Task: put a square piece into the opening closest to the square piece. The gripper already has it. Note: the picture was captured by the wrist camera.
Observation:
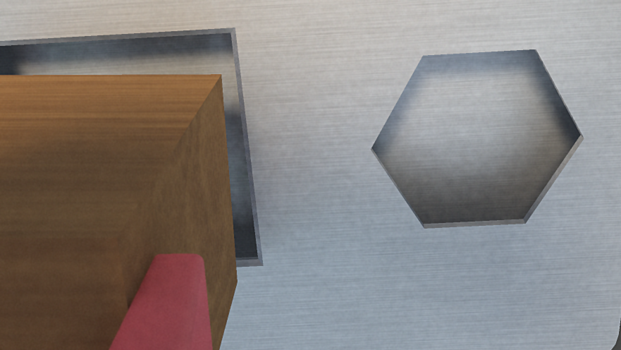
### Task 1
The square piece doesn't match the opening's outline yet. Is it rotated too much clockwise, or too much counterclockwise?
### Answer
It's rotated too much clockwise.
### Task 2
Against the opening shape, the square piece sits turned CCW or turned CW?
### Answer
CW
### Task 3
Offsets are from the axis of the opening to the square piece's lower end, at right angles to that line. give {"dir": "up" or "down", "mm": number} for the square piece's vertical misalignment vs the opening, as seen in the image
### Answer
{"dir": "down", "mm": 1.9}
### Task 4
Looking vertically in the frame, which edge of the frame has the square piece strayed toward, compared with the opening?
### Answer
The bottom edge
